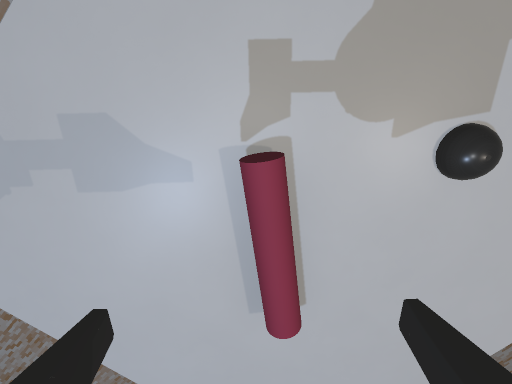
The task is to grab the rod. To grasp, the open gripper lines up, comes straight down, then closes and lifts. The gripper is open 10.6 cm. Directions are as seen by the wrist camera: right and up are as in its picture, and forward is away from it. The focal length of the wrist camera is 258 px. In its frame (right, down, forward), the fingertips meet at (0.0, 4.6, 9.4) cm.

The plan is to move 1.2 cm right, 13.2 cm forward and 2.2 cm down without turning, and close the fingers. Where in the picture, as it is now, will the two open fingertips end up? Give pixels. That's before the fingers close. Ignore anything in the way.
(209, 270) and (329, 266)

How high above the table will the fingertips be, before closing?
1.9 cm

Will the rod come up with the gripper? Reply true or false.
true
